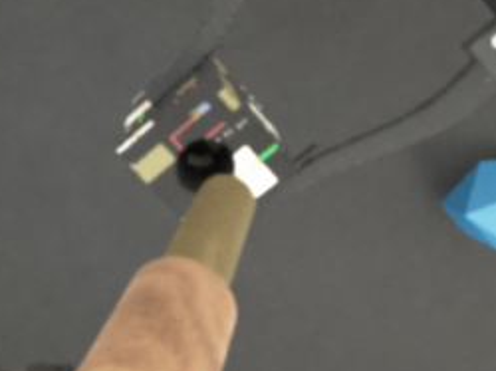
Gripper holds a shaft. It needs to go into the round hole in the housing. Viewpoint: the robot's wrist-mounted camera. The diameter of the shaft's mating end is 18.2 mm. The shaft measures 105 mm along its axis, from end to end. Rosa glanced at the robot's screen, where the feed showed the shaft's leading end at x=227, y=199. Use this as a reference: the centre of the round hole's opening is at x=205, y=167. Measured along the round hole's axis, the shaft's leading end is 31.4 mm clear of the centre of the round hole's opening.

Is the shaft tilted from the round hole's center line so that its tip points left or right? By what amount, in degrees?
right, 14 degrees
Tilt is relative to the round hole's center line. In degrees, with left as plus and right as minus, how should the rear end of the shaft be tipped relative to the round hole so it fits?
-14°
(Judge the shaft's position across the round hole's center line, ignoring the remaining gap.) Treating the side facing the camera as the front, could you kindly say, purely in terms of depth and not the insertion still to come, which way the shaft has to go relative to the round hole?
Toward the front
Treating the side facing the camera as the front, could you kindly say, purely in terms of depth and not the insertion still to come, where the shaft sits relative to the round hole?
Behind it
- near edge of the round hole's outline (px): x=200, y=139
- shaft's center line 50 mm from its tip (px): x=194, y=275
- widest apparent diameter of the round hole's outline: 61 px
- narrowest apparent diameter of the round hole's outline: 57 px
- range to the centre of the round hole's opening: 23.8 cm
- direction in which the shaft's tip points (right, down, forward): [0.34, -0.34, 0.87]
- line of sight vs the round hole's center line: 18 degrees
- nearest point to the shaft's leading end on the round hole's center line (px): x=209, y=197
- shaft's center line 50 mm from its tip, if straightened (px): x=242, y=270
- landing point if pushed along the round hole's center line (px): x=220, y=169
